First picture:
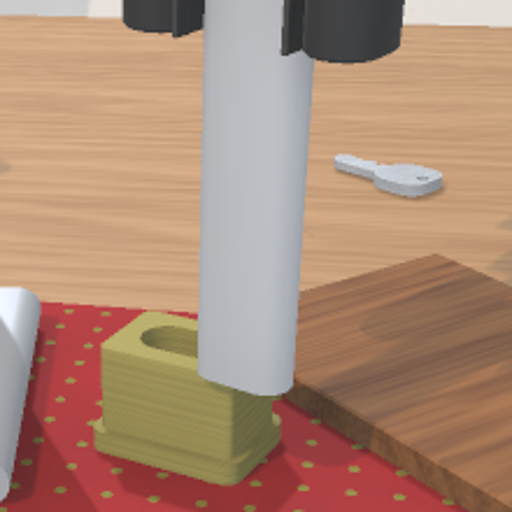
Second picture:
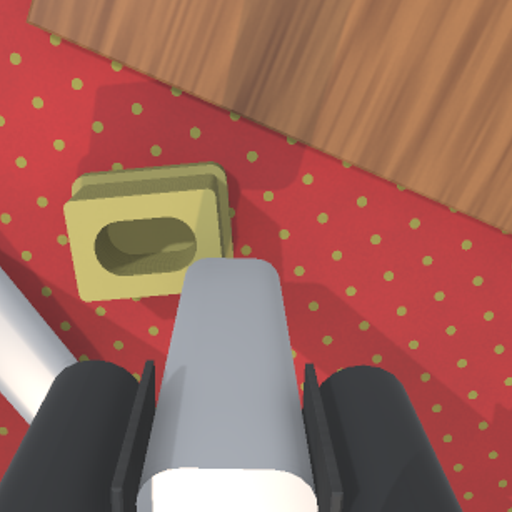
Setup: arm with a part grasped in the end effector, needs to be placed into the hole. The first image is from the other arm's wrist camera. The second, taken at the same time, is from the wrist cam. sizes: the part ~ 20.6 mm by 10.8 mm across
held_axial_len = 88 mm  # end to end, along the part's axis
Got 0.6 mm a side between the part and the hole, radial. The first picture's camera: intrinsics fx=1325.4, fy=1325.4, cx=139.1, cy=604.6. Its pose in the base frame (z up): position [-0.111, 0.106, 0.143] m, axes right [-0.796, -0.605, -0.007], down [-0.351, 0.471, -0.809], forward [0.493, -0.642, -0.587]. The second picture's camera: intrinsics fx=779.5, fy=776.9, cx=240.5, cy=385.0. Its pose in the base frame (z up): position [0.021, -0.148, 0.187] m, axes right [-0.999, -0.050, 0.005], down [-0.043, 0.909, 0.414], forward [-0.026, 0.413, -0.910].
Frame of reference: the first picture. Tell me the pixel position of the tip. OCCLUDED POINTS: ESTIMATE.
(244, 377)
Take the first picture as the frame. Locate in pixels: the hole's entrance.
(188, 342)
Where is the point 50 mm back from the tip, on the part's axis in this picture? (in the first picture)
(255, 121)
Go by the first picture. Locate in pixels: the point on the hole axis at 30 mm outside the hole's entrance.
(191, 201)
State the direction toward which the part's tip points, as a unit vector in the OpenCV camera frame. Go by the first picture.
[0.01, 0.81, 0.59]
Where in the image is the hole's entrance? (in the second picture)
(145, 246)
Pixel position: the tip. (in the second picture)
(232, 282)
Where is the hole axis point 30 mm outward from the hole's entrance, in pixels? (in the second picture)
(127, 289)
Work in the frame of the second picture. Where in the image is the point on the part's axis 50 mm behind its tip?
(229, 375)
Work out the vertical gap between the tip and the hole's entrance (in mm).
0.2 mm
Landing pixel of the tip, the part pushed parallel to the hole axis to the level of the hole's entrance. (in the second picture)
(232, 282)
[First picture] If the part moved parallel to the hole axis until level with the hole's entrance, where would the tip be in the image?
(244, 377)
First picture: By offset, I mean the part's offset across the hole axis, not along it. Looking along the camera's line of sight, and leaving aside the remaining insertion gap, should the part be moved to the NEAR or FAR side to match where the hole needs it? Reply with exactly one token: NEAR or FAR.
FAR
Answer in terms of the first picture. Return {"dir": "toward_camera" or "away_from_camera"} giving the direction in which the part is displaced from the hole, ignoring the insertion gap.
{"dir": "toward_camera"}
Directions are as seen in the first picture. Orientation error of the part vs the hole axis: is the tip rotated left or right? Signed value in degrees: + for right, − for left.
0.1
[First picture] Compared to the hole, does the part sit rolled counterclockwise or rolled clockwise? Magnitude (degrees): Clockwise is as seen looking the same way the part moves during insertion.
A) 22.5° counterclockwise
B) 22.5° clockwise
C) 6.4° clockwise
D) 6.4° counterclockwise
C
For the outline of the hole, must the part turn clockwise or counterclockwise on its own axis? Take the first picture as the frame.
counterclockwise
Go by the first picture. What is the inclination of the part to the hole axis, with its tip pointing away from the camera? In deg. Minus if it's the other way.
-0.1
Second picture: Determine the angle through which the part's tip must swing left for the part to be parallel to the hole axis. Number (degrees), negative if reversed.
0.1
